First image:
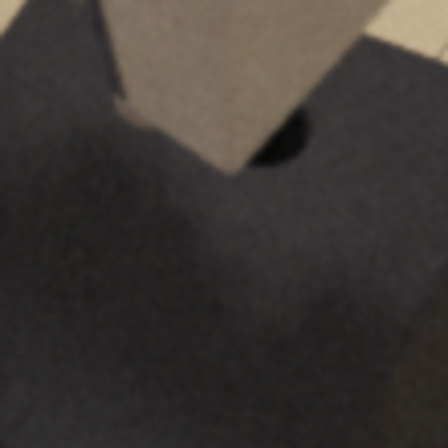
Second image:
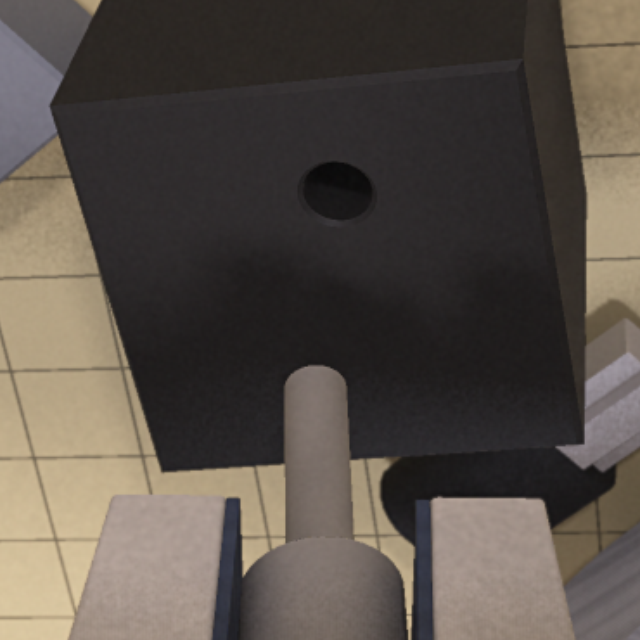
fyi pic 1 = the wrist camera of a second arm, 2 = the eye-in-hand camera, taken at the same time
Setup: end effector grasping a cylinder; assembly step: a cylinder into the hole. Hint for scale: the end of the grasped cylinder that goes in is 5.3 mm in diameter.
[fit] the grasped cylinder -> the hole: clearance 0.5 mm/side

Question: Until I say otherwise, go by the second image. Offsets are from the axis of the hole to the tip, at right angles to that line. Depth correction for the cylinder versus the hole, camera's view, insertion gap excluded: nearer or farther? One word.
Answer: nearer
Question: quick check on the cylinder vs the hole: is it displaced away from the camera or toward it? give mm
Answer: away from the camera, 9.1 mm
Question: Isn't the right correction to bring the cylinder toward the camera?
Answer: Yes
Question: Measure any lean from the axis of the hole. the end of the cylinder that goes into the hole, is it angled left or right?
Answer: left
